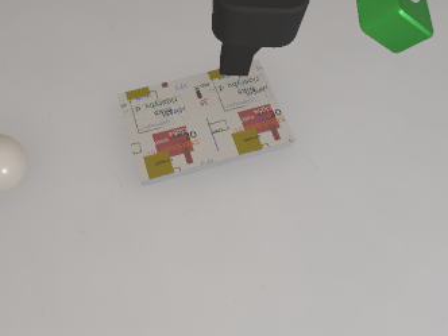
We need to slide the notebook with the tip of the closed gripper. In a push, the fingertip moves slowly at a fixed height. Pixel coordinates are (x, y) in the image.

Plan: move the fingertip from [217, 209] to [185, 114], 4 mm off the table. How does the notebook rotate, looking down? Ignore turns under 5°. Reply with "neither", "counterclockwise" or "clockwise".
clockwise
